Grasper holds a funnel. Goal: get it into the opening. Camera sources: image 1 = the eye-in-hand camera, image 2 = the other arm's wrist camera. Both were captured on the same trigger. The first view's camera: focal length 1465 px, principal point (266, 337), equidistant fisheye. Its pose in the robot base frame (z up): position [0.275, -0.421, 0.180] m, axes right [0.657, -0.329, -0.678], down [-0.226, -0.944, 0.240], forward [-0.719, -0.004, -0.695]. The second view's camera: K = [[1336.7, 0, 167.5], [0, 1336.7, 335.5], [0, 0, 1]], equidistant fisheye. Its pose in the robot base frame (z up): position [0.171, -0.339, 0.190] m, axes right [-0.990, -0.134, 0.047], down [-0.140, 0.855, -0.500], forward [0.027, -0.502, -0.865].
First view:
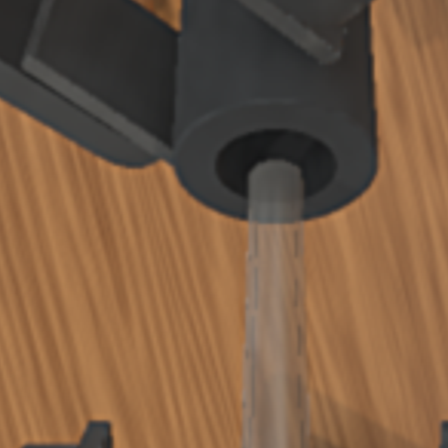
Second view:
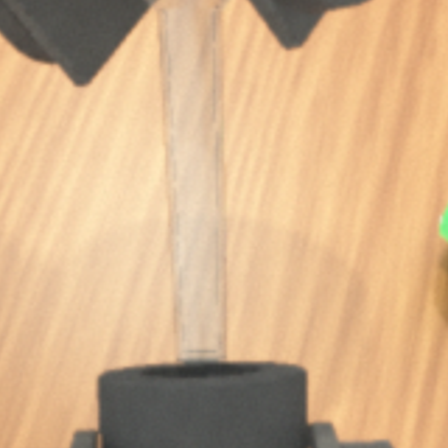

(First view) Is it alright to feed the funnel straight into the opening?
Yes. It's lined up and straight, so slide it straight in.
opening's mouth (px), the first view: (275, 167)
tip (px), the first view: (275, 176)
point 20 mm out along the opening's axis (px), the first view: (276, 331)
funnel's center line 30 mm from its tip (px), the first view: (276, 434)
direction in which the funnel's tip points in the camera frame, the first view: [0.00, -0.86, 0.51]
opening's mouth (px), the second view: (201, 370)
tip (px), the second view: (201, 359)
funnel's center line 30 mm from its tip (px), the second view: (191, 66)
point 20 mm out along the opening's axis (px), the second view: (195, 175)
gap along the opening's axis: 1.2 mm
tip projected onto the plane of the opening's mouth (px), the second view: (201, 370)
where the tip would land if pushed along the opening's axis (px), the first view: (275, 167)
